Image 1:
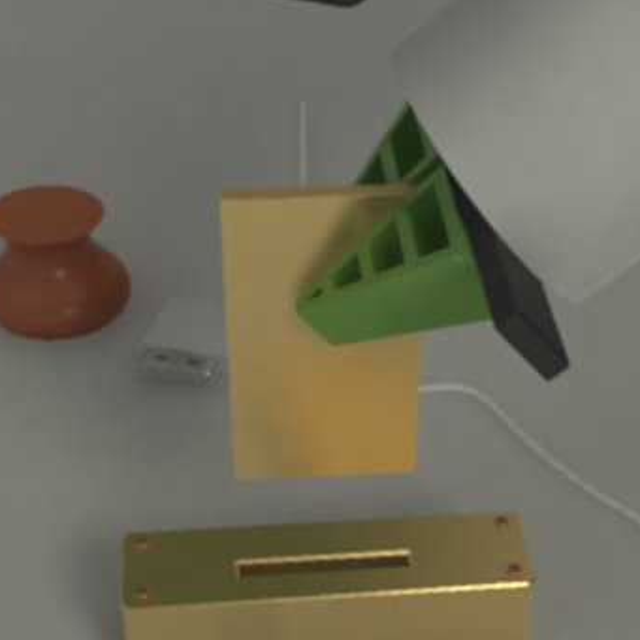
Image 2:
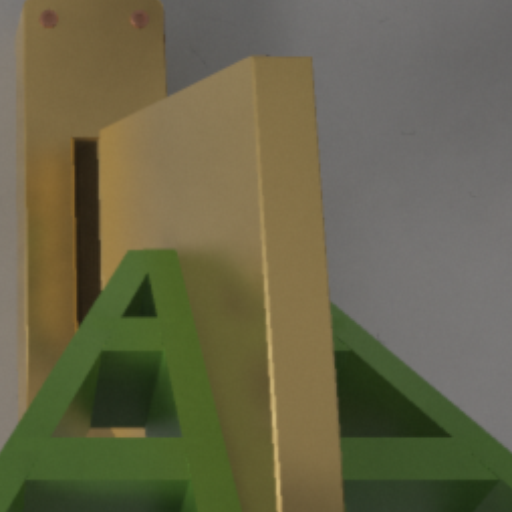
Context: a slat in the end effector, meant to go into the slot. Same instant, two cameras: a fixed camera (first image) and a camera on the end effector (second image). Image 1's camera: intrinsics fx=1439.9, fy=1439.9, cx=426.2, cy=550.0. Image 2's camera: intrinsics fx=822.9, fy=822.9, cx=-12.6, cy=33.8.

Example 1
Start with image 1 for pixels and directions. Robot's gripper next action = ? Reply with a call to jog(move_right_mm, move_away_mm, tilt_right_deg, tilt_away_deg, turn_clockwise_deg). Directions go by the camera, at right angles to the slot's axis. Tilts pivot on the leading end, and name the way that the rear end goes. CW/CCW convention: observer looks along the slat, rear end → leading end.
jog(-0.1, -0.2, 0, 1, 0)
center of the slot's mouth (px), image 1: [324, 563]
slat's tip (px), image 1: [324, 470]
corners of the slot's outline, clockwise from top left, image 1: [238, 562], [407, 552], [410, 564], [238, 575]
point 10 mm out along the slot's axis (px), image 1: [324, 536]
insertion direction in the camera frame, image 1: [-0.05, 0.73, 0.68]
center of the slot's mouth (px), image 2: [88, 255]
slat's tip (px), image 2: [116, 271]
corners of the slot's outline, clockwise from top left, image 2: [73, 139], [98, 139], [104, 376], [78, 376]
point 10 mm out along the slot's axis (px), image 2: [95, 258]
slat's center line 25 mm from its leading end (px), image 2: [146, 289]
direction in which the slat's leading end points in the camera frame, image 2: [-0.01, 0.18, 0.98]
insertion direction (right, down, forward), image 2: [-0.02, 0.19, 0.98]
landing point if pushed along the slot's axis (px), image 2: [89, 255]
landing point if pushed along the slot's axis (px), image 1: [324, 563]
